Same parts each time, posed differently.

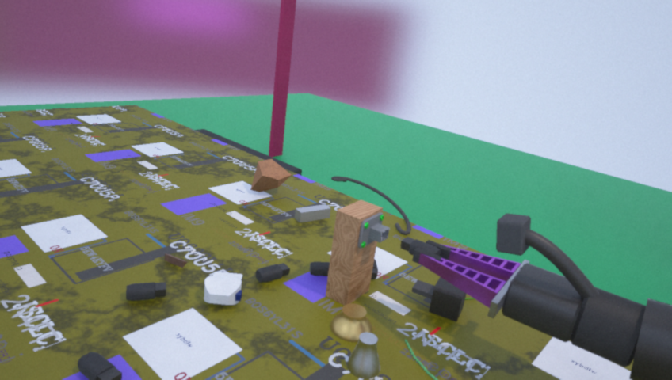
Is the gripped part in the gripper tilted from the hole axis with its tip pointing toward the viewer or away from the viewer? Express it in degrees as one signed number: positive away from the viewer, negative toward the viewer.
0

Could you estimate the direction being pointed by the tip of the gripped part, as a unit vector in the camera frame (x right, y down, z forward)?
[-0.80, -0.29, 0.52]

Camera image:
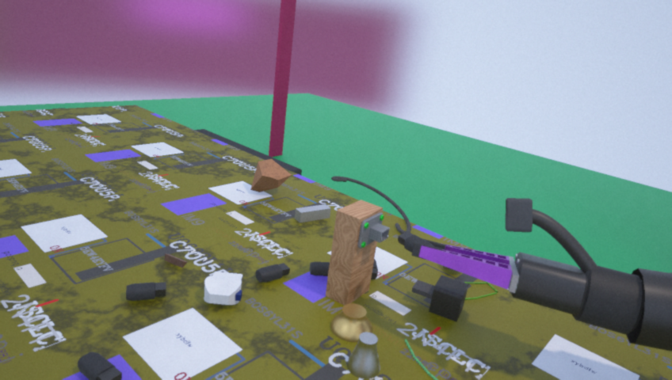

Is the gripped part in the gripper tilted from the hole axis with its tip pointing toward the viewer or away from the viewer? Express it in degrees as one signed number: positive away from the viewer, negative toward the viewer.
14

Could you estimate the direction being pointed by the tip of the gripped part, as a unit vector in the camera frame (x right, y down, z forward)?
[-0.62, -0.33, 0.71]

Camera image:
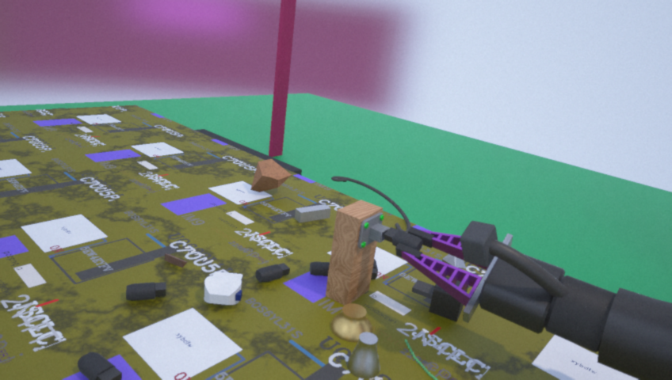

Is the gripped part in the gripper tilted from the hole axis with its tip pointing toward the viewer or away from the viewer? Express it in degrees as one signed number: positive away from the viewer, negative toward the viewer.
-1

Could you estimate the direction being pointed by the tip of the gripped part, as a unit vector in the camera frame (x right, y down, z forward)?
[-0.81, -0.29, 0.51]
